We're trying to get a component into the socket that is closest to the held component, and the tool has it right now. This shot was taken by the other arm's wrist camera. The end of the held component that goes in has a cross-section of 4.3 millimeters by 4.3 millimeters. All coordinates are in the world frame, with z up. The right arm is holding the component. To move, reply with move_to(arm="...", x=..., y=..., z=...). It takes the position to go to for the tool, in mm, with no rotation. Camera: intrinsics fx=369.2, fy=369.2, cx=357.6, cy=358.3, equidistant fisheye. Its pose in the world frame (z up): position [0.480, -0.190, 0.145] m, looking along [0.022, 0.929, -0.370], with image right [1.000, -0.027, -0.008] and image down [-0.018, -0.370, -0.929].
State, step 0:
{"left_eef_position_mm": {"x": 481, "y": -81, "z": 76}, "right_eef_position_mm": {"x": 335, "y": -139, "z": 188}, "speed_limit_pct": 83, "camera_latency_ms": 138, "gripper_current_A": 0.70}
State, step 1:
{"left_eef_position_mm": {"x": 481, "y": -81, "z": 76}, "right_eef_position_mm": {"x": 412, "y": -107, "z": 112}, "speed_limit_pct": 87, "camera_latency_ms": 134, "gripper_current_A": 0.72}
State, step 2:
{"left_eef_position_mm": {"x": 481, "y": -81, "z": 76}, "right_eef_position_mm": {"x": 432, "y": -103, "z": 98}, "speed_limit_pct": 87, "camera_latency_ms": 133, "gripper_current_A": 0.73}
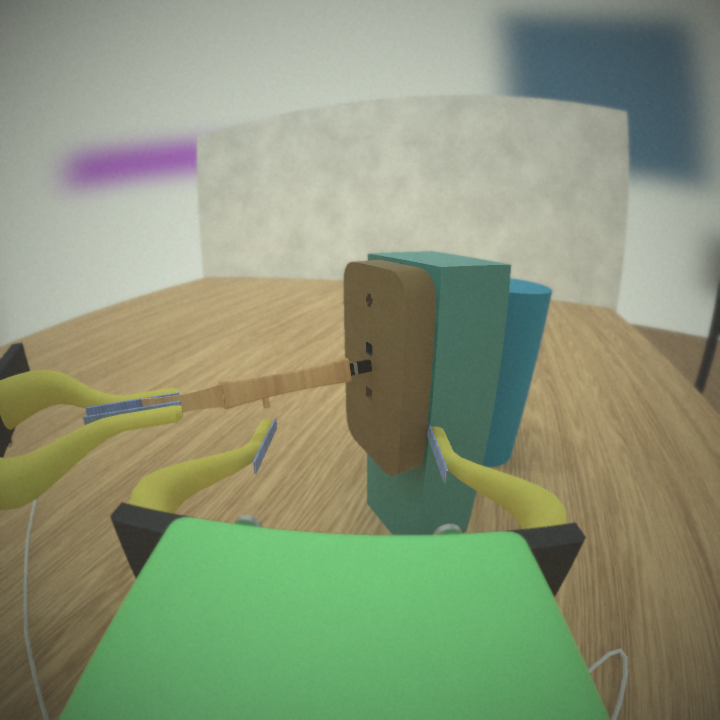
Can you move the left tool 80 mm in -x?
move_to(arm="left", x=401, y=-81, z=76)

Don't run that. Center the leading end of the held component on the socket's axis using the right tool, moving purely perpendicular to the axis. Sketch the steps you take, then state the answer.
Now at {"x": 432, "y": -103, "z": 98}
Move by {"x": 0, "y": 0, "z": 6}
x: 432 + 0 = 432
y: -103 + 0 = -103
z: 98 + 6 = 104
Answer: move_to(arm="right", x=432, y=-103, z=104)
